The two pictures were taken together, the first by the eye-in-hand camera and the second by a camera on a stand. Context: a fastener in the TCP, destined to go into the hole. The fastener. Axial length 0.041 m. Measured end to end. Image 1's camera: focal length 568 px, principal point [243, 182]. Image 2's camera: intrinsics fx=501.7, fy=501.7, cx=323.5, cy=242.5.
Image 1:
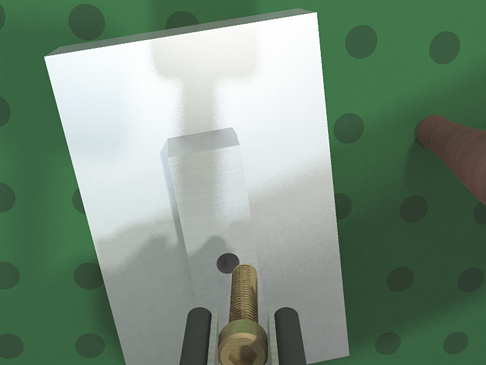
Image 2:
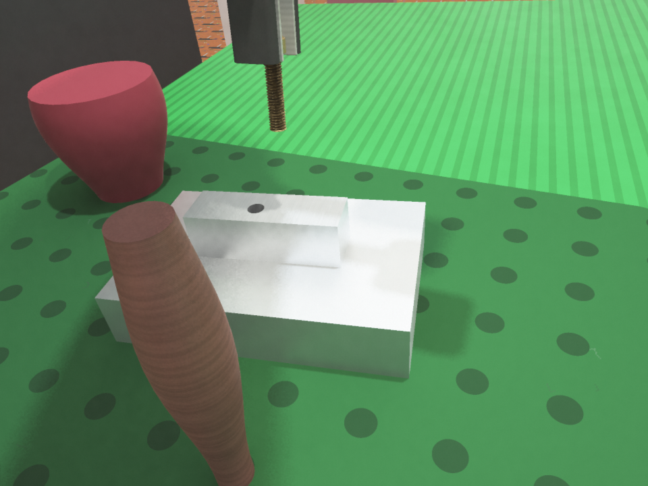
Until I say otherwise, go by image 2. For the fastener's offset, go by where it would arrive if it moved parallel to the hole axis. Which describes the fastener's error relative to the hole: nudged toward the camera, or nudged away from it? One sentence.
It's nudged toward the camera.
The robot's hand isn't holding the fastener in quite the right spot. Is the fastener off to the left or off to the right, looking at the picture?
It's off to the right.
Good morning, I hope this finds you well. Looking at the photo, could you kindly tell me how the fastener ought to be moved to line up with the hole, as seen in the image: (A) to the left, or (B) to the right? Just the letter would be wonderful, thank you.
A
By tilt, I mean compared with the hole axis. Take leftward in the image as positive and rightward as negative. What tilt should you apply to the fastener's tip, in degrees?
-4°
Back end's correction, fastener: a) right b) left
b
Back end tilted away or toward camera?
away
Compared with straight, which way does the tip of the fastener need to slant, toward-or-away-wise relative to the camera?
Away from the camera
